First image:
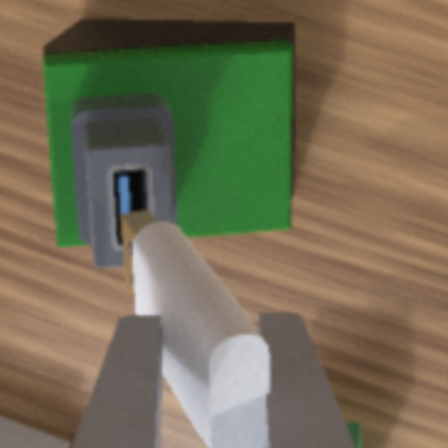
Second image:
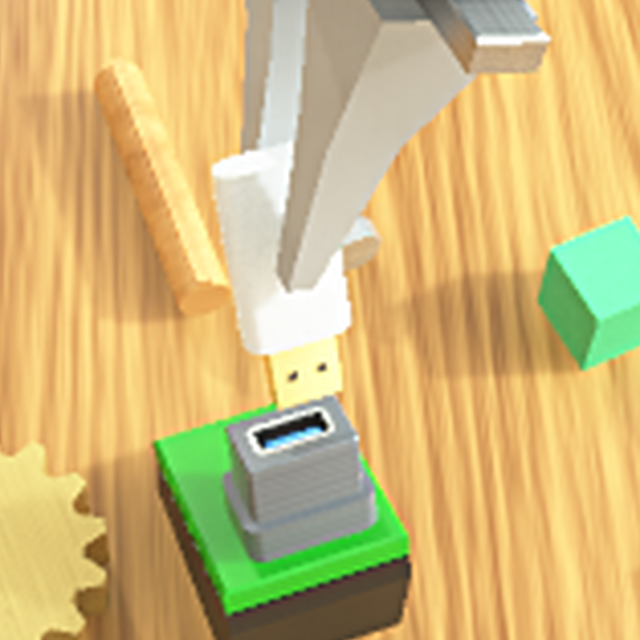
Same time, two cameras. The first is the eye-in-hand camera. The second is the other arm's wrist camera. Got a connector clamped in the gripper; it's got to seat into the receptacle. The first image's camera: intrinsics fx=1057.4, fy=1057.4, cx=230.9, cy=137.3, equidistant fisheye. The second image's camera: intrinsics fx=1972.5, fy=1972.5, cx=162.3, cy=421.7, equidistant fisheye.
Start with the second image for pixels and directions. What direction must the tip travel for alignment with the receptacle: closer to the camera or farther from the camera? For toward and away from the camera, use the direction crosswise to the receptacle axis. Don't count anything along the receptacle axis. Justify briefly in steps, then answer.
The second image: tip at [307, 394], receptacle at [291, 431]
The first image: tip at [137, 247], receptacle at [131, 207]
Let g be the gap along the axis, d the offset away from the second image's camera, and s the offset to the right in the second image
s ≈ 3.5 mm
In the second image it looks 5.9 mm out along the axis: 0.72 g + 0.69 d = 5.9
In the first image it looks -0.3 mm across the axis (right is positive): 0.92 d - 0.39 s = -0.3
Solving: g = 7.1 mm, d = 1.2 mm
=> Closer

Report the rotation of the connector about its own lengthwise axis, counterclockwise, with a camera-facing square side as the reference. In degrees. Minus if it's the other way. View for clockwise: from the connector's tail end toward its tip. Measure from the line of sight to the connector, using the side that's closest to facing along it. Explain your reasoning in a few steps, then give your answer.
Across its tip, its midline runs from [274, 404] to [340, 384]
Square to the camera, that would run from [272, 400] to [342, 388]
So it's rolled about 14° counterclockwise
=> 14

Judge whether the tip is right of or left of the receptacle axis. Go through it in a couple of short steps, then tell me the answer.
Tip at [307, 394], receptacle at [291, 431]
Gap along the axis ≈ 7.0 mm
Pushed straight in, it lands at [310, 423]
Its miss has a component of 20.4 px right
Scale that way ≈ 5.79 px/mm
Offset = 20.4 / 5.79 = 3.5 mm
=> Right

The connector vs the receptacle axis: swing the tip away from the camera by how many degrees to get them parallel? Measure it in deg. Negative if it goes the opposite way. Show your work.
Tip at [307, 394]
30 mm back along its center line: [280, 241]
If it were straight, that would be at [291, 257]
The difference has a component of 20.1 px farther from the camera
At about 3.84 px/mm, that's 20.1 / 3.84 = 5.2 mm
Its tail end leans asin(5.2 / 30) = 10° that way, so its tip points closer to the camera
=> 10

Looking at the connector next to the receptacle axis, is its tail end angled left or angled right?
Left

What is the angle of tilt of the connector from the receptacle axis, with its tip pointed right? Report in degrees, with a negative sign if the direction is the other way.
3
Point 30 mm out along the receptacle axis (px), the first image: [148, 294]
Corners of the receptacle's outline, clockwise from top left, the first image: [112, 170], [145, 168], [149, 243], [116, 245]
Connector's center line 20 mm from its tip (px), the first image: [175, 305]
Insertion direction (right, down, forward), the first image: [-0.16, -0.32, 0.93]
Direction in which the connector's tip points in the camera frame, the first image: [-0.34, -0.30, 0.89]
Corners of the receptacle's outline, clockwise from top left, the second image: [251, 432], [320, 410], [330, 429], [261, 451]
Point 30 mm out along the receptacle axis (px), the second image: [274, 297]
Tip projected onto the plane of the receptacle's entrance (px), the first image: [133, 229]
